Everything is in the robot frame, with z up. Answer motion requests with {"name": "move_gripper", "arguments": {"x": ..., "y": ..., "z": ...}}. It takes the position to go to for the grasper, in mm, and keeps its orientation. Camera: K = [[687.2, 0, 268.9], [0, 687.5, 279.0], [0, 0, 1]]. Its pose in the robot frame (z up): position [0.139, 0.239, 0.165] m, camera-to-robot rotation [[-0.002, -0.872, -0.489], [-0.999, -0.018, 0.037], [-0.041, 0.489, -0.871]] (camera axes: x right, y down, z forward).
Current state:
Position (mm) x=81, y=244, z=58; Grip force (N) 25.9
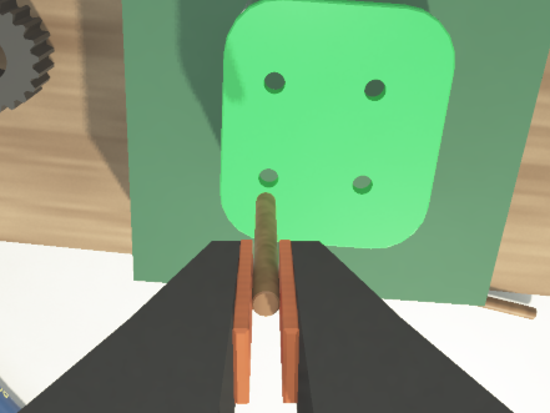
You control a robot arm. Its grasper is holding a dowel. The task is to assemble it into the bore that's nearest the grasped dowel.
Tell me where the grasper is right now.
x=81, y=244, z=58
